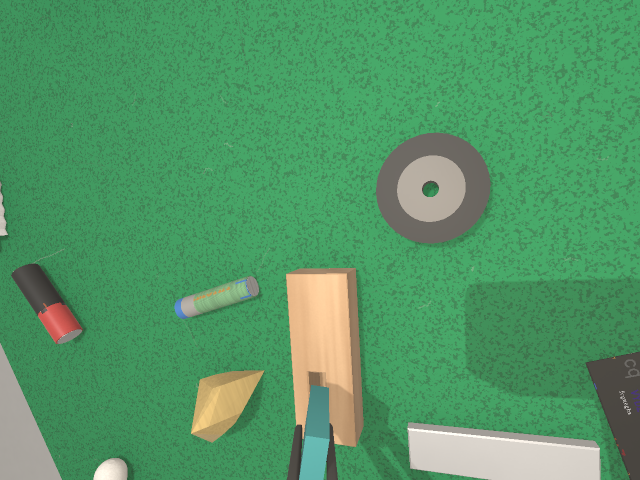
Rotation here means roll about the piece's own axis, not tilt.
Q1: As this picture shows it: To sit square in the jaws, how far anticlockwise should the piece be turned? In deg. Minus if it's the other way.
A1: +11
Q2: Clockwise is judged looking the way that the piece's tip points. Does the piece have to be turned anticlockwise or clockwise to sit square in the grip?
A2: Anticlockwise
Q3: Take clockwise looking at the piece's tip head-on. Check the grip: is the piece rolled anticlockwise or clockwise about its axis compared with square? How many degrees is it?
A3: 11° anticlockwise
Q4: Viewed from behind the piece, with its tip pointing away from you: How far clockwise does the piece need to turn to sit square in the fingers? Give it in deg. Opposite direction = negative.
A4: -11
